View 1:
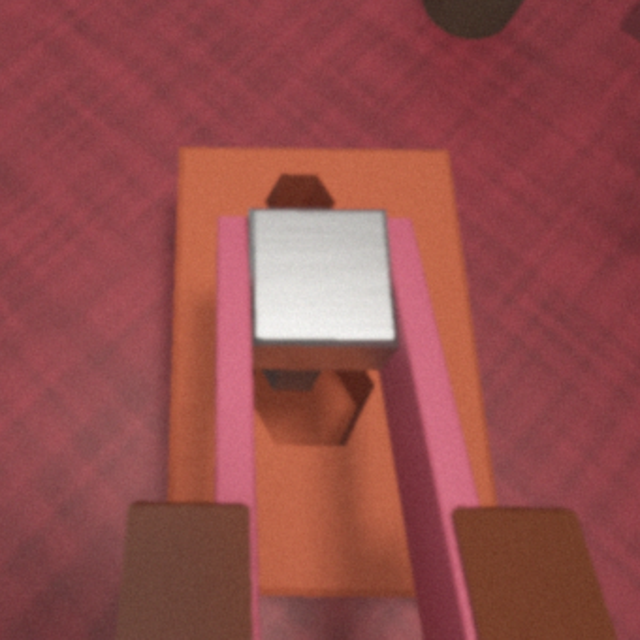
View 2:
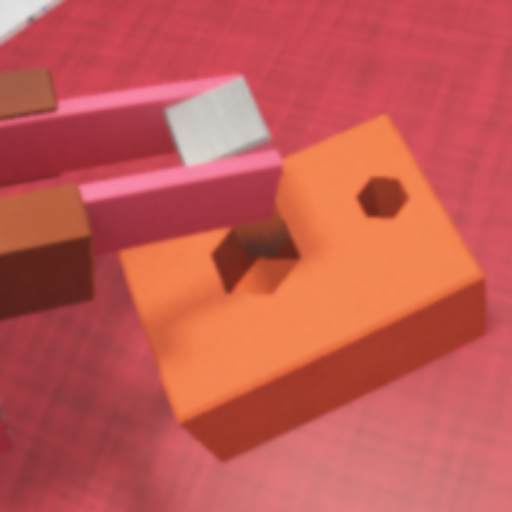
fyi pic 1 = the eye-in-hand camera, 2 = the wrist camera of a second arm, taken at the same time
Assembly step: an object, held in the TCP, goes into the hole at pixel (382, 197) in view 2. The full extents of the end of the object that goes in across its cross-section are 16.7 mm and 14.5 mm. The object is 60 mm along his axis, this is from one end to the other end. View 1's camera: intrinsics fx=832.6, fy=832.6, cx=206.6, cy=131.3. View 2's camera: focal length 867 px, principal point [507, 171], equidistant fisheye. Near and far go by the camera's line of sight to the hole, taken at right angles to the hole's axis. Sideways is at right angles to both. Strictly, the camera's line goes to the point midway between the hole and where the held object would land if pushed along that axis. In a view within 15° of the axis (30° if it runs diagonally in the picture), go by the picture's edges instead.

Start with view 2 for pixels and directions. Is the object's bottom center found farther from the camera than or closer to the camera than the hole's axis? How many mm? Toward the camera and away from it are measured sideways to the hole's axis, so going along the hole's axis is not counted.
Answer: closer, 1.4 mm

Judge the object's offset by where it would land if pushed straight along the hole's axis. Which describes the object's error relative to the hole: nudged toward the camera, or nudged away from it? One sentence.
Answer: It's nudged toward the camera.

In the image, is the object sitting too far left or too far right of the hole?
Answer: Left

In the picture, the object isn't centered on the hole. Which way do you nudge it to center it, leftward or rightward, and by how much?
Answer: Rightward, 39.5 mm
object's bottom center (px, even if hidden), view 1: [290, 358]
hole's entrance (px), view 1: [300, 201]
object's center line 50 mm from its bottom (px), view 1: [315, 291]
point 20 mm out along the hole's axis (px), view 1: [308, 166]
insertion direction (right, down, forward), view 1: [0.00, 0.47, 0.88]
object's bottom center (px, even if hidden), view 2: [264, 236]
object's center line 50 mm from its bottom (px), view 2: [223, 144]
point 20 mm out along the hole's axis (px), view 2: [375, 162]
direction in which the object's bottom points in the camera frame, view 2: [-0.02, 0.55, 0.84]
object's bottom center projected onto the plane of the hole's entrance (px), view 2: [265, 239]
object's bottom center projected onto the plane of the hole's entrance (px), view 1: [290, 360]

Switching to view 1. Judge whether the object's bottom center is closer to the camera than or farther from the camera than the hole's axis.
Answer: closer

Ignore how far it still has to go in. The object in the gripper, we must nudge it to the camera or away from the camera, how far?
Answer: Away from the camera, 38.8 mm.
